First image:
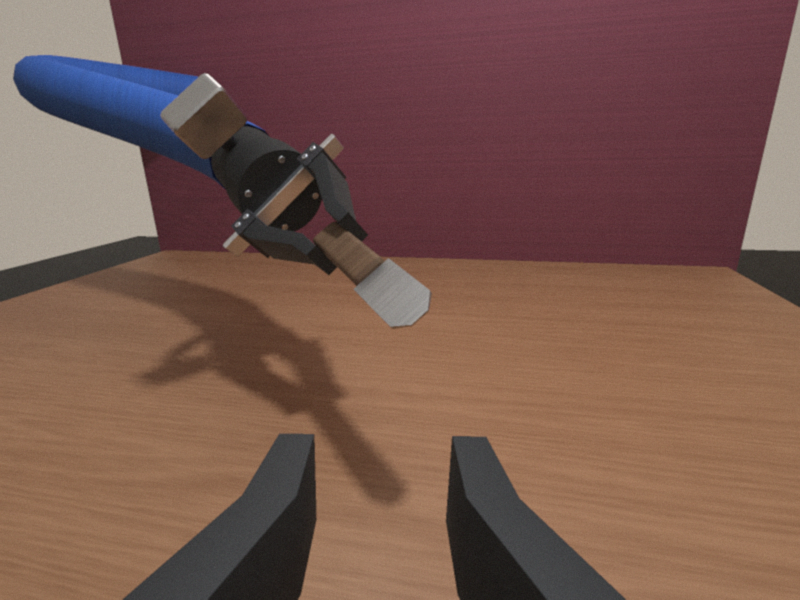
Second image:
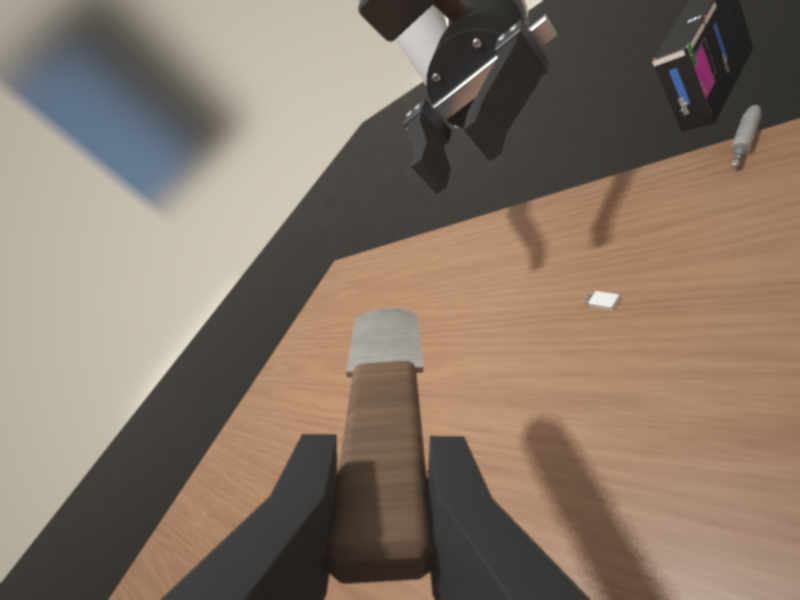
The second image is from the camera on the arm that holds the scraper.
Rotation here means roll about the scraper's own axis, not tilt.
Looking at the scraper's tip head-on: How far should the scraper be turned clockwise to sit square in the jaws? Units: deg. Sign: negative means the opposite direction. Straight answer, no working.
-6

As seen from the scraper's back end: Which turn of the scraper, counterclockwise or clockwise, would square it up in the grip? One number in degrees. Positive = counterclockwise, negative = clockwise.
-6
